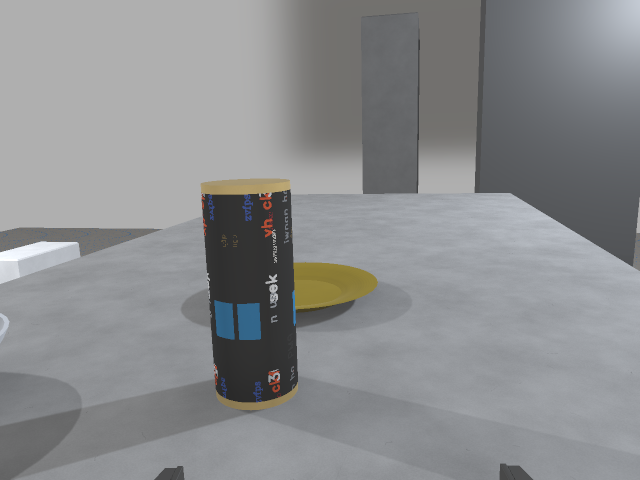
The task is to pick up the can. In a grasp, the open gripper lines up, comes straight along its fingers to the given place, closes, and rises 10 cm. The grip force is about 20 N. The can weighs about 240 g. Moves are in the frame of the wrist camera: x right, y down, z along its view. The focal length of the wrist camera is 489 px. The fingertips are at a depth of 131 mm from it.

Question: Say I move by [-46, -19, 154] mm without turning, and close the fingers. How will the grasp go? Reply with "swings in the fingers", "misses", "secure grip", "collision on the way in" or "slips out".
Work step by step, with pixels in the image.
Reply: Open fingertips: [179, 318] and [322, 315]
Their height above the table: 57 mm
Way in: clear.
The fingers overlap it by 4 mm from their tips.
They meet a corner or a slope.
That's too steep for friction to hold.
Answer: slips out

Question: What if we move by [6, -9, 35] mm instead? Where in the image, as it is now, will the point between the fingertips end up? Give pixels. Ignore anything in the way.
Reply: [354, 399]
